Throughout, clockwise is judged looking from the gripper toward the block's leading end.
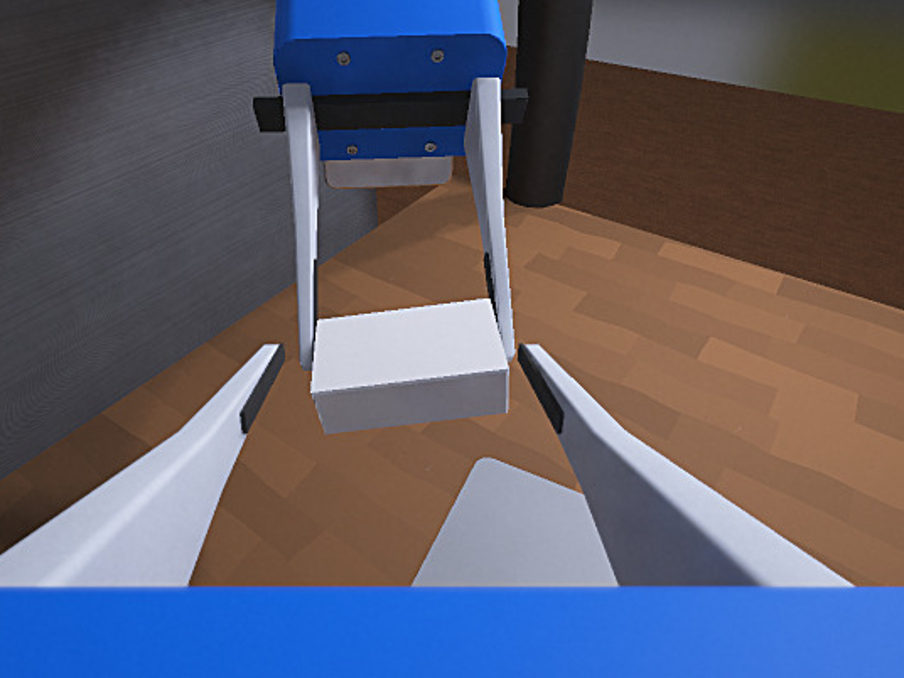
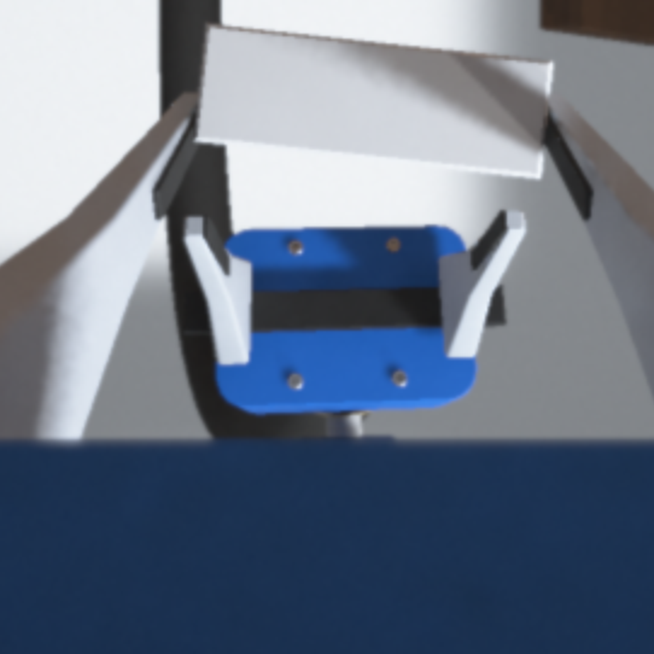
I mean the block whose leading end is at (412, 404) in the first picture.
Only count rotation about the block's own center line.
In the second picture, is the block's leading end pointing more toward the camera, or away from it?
away
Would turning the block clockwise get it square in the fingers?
no
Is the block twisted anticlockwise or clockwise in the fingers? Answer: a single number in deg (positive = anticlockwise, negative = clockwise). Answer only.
-6
